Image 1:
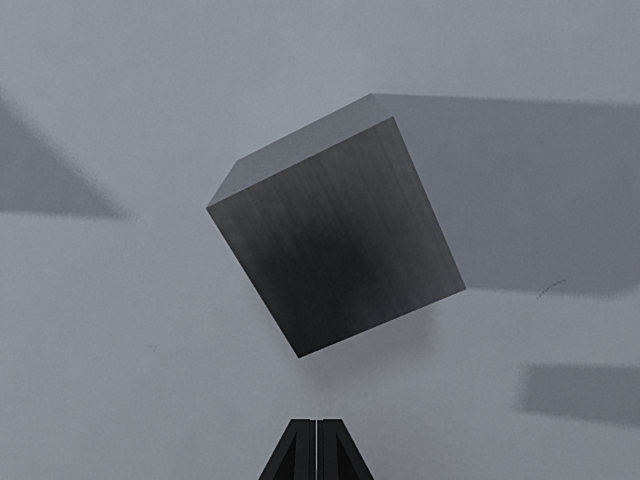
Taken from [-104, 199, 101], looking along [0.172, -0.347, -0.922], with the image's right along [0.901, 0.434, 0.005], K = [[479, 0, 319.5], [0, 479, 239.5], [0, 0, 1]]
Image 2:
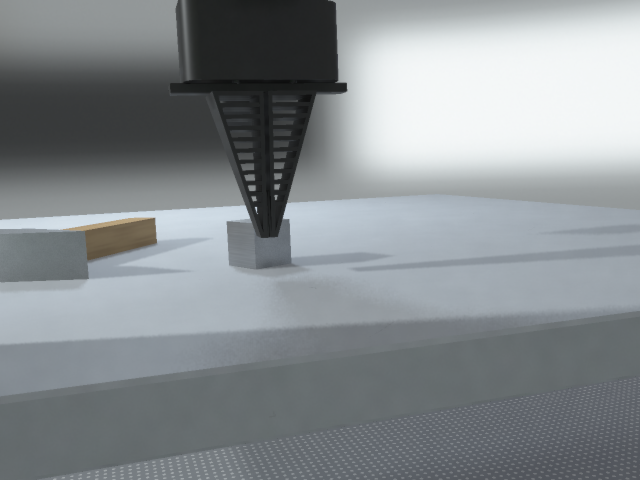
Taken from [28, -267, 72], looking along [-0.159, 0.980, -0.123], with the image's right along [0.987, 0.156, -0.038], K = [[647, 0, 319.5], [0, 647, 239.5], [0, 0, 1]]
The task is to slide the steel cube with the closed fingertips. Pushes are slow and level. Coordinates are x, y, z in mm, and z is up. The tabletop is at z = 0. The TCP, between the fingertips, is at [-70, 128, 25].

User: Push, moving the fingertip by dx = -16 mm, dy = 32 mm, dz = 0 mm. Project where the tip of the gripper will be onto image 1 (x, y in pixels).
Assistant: [313, 299]

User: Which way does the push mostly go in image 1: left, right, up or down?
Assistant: up

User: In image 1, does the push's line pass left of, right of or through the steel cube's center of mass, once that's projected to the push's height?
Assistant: Left of it

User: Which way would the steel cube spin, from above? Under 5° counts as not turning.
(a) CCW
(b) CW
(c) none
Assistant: b
